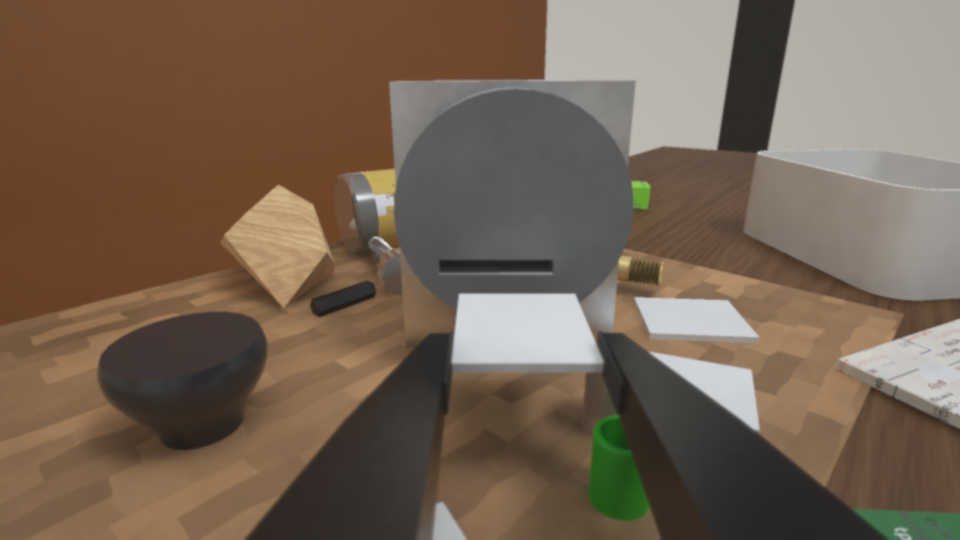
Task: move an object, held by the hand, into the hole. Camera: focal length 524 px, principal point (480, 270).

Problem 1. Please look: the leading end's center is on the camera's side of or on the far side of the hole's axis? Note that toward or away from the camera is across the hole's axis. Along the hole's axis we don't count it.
Far side
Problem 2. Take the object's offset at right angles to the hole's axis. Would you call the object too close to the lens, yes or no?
No
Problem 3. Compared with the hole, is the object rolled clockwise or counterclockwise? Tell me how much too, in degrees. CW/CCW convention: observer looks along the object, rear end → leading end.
0 deg
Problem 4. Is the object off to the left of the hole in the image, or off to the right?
It's off to the right.
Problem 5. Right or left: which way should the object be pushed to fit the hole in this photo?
It should be pushed to the left.
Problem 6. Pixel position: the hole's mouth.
(495, 267)
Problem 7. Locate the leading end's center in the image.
(516, 297)
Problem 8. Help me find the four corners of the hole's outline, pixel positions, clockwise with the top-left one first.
(438, 260), (552, 260), (552, 273), (439, 273)
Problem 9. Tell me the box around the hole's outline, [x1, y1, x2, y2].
[438, 260, 552, 273]
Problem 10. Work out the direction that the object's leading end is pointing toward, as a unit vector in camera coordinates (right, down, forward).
[0.01, -0.35, 0.94]
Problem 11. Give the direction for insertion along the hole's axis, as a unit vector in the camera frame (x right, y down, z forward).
[0.01, -0.35, 0.94]
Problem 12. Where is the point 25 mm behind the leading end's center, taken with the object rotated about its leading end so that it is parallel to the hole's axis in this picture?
(521, 325)
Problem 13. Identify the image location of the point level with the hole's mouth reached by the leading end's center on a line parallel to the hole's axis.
(514, 282)
